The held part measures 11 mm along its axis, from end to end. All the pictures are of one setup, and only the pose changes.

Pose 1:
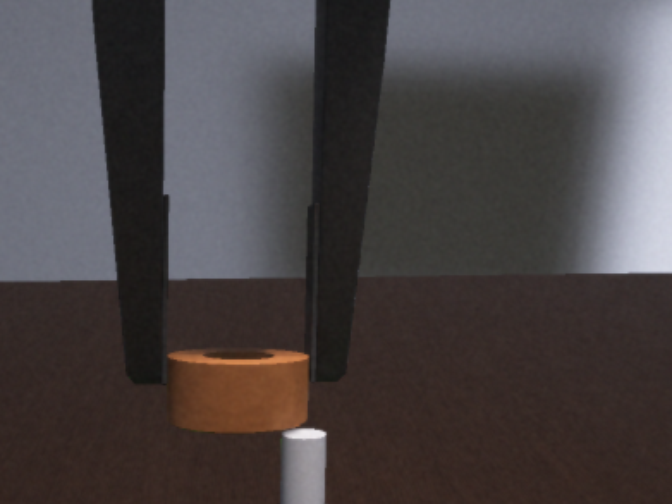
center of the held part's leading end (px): [238, 418]
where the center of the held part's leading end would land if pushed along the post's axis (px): [238, 423]
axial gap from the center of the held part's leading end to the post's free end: 0.9 mm

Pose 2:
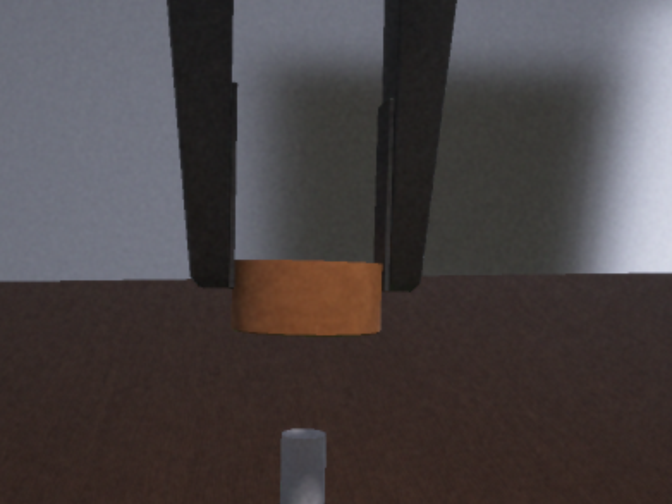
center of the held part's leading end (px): [306, 330]
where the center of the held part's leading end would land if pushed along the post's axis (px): [303, 433]
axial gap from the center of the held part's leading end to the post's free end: 17.1 mm

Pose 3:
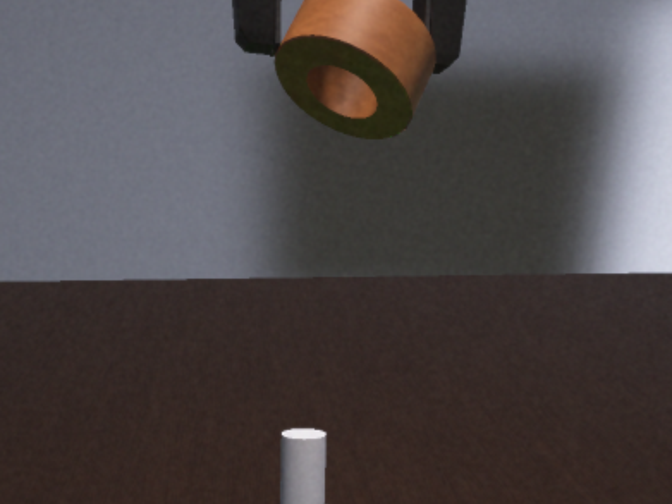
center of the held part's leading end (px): [341, 92]
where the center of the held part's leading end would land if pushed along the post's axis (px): [333, 432]
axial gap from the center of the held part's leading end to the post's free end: 55.9 mm

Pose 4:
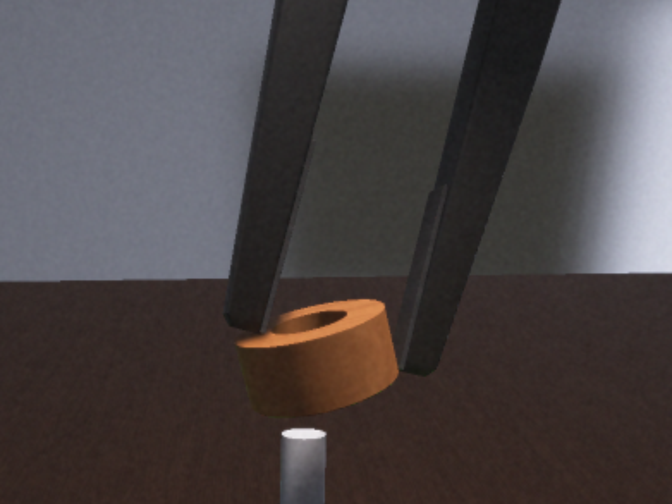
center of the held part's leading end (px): [325, 387]
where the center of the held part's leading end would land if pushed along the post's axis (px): [323, 437]
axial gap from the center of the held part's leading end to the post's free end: 8.2 mm

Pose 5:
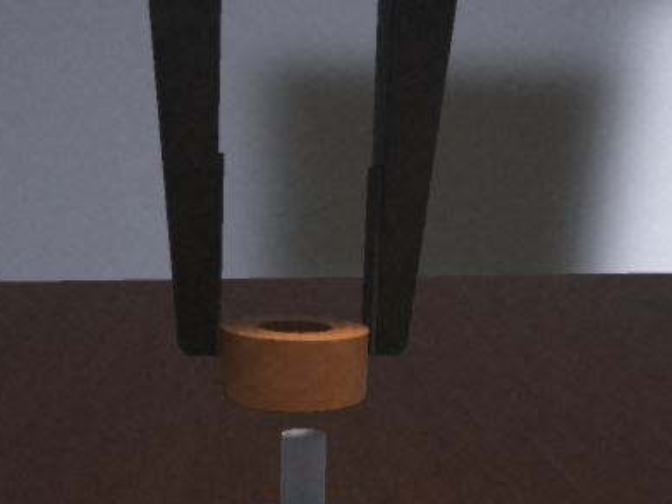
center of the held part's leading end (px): [292, 392]
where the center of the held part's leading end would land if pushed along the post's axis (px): [291, 432]
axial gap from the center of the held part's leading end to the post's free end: 6.7 mm

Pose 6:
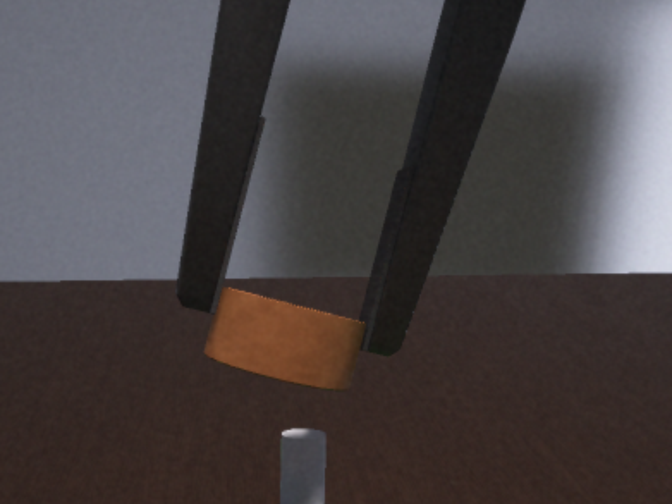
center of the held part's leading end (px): [277, 371]
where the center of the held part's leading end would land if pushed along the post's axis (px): [275, 434]
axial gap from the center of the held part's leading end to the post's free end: 10.5 mm

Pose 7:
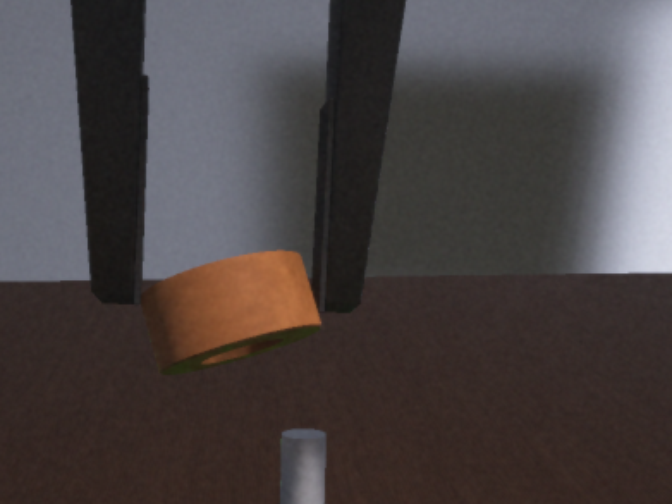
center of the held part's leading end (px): [243, 351]
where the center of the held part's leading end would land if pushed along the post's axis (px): [241, 451]
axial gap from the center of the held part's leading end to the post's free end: 14.7 mm

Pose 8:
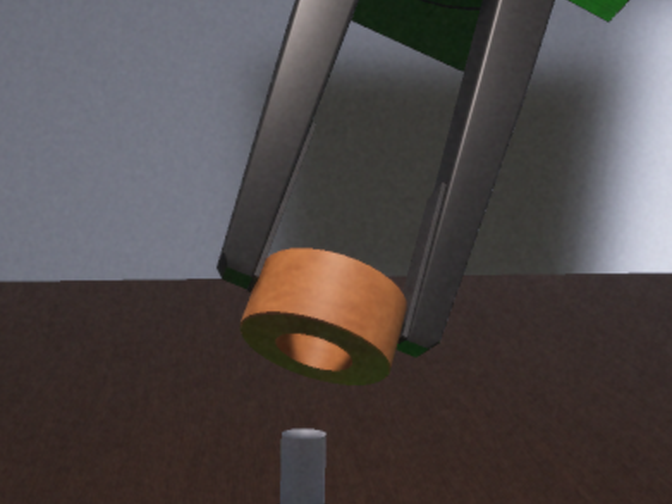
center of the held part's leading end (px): [313, 352]
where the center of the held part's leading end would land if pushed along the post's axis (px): [311, 443]
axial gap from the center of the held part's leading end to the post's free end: 14.2 mm
